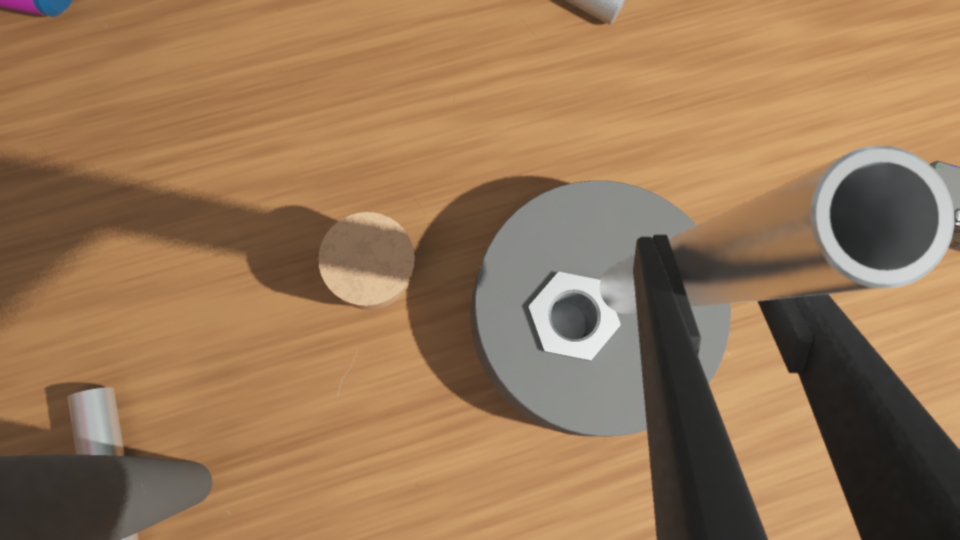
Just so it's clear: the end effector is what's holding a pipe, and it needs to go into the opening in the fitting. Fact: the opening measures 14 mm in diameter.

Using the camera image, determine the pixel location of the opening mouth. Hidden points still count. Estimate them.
(574, 315)
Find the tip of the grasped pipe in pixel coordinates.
(625, 287)
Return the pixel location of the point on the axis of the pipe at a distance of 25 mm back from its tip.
(644, 282)
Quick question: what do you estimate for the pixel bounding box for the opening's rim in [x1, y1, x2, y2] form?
[551, 292, 598, 339]
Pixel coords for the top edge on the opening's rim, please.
(574, 292)
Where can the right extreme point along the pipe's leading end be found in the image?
(651, 287)
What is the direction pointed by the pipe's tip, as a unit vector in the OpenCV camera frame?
[0.00, 0.07, 1.00]
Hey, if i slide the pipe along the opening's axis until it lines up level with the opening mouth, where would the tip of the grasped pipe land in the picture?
(592, 312)
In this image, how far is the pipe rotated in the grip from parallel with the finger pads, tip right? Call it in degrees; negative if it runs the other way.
0
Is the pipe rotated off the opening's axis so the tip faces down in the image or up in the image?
up
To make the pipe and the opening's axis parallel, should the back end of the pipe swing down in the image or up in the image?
up
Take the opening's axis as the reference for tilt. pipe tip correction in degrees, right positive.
-4
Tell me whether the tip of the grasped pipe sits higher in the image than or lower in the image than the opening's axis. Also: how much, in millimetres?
1.0 mm higher
